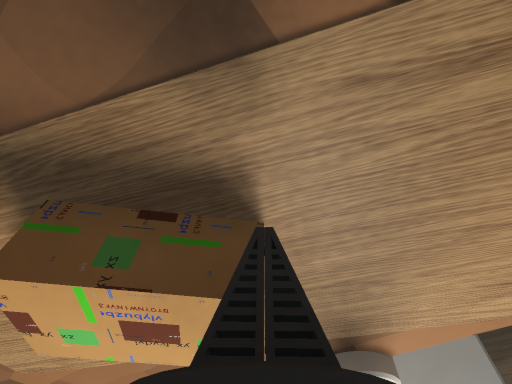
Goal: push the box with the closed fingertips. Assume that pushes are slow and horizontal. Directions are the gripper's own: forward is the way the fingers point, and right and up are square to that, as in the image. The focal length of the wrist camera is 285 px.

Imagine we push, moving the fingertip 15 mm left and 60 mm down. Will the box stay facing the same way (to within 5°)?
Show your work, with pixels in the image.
The push goes from (264, 233) to (237, 306).
In the image, it goes mostly down.
The center of mass is at (151, 289). Projected to the push's height, it's at (142, 313).
The push's line passes right of the center of mass.
Pushing down, right of the center of mass, turns it clockwise.
Answer: No.

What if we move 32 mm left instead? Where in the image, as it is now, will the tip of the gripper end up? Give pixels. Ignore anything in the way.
(192, 233)
